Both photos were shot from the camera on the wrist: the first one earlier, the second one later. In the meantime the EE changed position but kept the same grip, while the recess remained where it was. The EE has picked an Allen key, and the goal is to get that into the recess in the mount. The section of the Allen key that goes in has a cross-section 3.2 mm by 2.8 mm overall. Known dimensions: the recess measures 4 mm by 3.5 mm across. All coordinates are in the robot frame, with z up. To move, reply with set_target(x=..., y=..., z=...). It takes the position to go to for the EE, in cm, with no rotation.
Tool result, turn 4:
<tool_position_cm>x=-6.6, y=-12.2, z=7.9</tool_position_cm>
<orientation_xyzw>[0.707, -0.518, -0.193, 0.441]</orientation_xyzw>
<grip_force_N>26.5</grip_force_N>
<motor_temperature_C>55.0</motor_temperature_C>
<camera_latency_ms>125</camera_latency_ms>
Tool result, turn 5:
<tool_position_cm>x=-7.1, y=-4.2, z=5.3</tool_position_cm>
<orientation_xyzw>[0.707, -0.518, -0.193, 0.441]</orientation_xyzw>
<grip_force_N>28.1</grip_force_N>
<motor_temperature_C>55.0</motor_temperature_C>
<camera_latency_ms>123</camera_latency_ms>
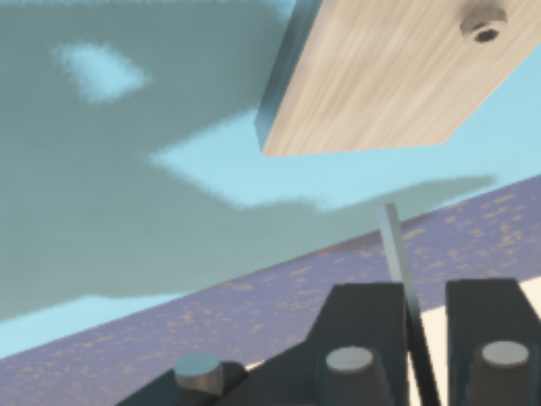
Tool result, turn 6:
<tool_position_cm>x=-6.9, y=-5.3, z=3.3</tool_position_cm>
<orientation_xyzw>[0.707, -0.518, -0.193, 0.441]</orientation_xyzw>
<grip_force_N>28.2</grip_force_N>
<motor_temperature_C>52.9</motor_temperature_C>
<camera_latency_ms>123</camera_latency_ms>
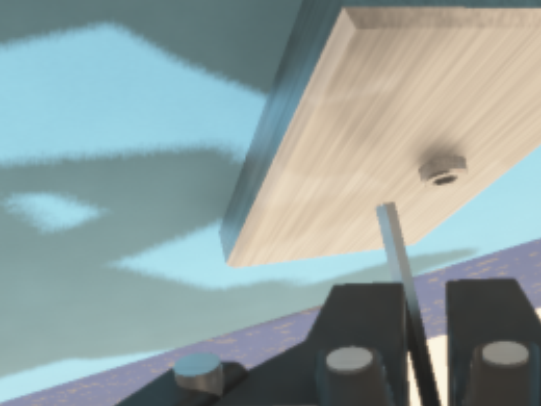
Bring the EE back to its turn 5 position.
set_target(x=-7.1, y=-4.2, z=5.3)

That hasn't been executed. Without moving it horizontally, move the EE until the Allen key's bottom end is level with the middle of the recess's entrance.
set_target(x=-6.9, y=-5.3, z=3.0)

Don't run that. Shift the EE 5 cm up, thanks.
set_target(x=-6.9, y=-5.3, z=8.3)
